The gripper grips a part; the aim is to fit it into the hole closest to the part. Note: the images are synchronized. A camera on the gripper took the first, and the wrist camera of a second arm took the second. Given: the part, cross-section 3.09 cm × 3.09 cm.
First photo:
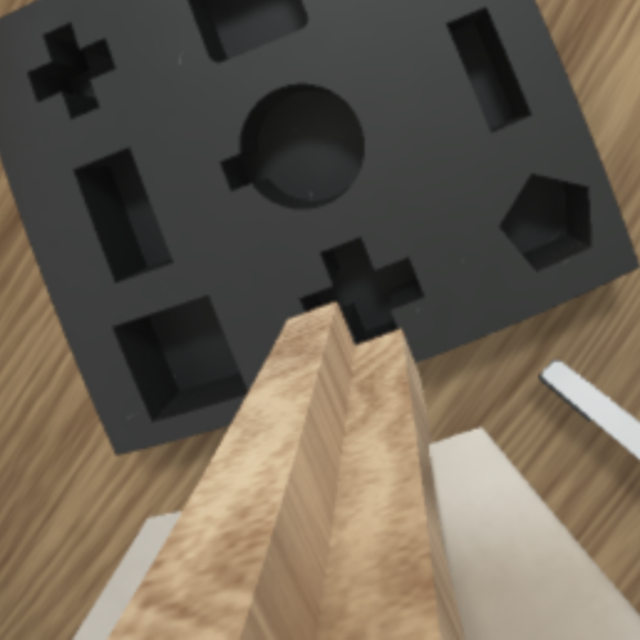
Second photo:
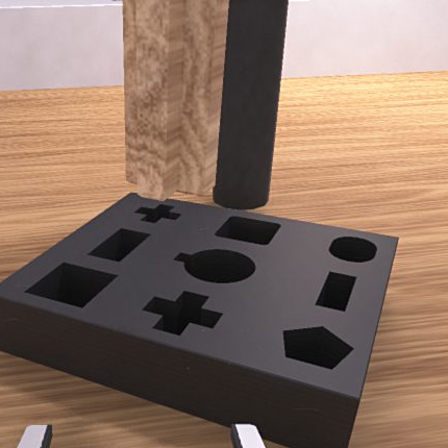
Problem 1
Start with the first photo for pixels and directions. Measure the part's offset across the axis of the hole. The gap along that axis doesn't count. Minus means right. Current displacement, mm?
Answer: 2.4 mm
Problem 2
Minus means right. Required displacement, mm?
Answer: -2.4 mm
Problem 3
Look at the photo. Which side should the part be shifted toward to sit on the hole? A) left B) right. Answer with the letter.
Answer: B
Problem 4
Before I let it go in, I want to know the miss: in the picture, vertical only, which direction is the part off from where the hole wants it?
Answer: Down
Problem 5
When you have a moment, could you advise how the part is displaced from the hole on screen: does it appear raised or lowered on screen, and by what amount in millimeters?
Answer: Lowered, 5.1 mm
